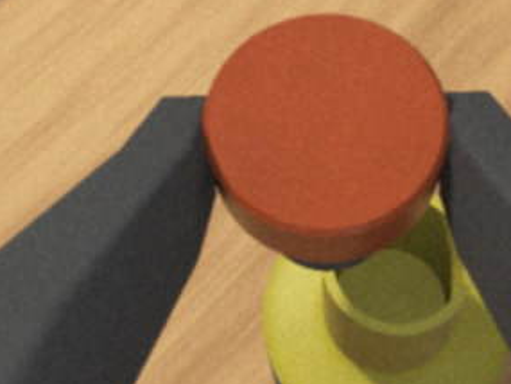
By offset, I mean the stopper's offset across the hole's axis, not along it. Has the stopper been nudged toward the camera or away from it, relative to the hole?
Away from it
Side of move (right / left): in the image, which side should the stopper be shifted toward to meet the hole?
Right
